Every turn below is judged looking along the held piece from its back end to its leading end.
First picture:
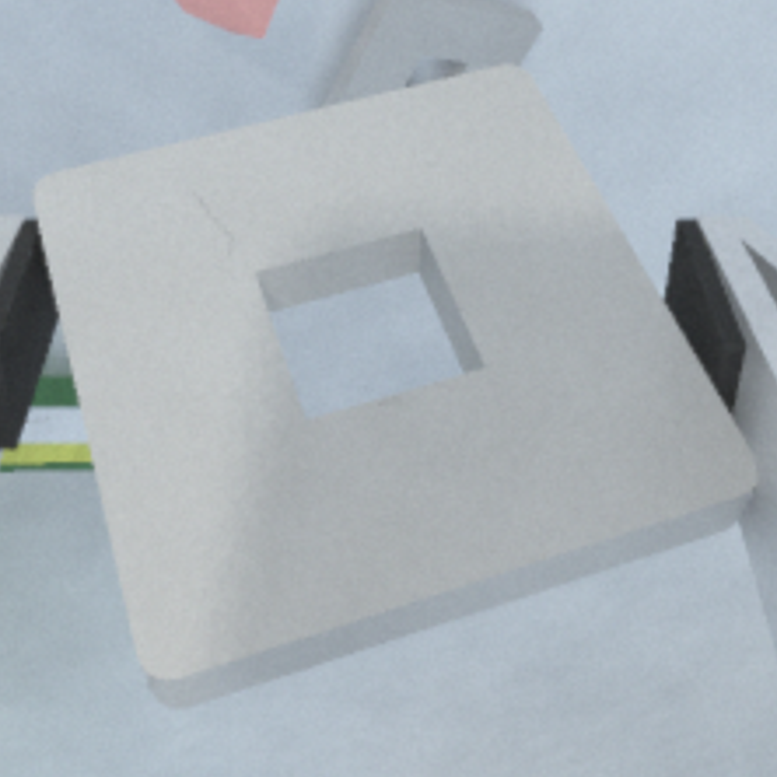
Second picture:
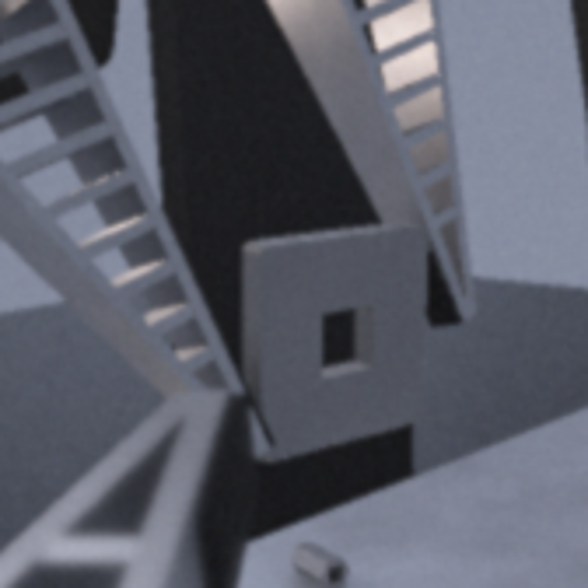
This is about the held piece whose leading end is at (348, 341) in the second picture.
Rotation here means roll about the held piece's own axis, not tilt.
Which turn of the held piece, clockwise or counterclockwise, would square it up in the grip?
clockwise
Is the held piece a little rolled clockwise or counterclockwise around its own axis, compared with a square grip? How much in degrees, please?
counterclockwise, 18°
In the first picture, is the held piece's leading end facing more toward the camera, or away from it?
away
